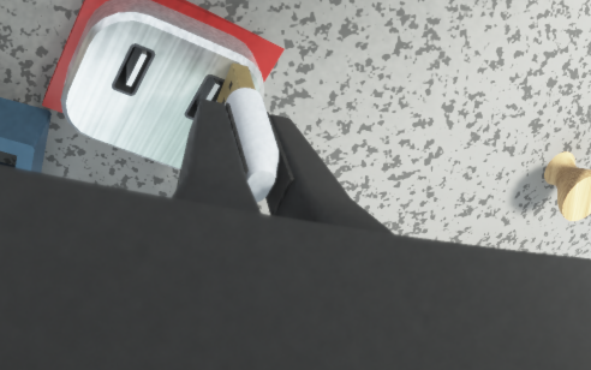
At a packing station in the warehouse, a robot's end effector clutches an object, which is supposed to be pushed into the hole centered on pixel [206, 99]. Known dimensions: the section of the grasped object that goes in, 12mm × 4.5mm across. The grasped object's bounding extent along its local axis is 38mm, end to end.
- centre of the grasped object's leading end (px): [232, 83]
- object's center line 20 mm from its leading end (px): [244, 132]
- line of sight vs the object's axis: 35 deg
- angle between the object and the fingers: 5 deg
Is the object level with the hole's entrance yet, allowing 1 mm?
yes
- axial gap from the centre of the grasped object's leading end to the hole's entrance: 0.6 mm
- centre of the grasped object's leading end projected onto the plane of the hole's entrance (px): [231, 82]
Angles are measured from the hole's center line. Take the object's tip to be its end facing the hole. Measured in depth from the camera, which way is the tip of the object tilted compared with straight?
Toward the camera
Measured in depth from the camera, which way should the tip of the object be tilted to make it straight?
Away from the camera
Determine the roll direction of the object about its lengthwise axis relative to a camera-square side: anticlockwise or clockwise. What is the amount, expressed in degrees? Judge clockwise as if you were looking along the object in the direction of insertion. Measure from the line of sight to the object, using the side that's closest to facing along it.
32 deg clockwise
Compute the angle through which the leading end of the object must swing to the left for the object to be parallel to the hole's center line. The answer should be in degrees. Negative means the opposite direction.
+2
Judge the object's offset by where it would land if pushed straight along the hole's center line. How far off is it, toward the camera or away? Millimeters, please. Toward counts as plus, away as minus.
+3.0 mm
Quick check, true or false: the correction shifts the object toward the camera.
False
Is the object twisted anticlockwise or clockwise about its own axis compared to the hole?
anticlockwise
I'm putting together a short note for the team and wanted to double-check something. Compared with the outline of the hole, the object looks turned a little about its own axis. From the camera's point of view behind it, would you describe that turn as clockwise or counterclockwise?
Counterclockwise
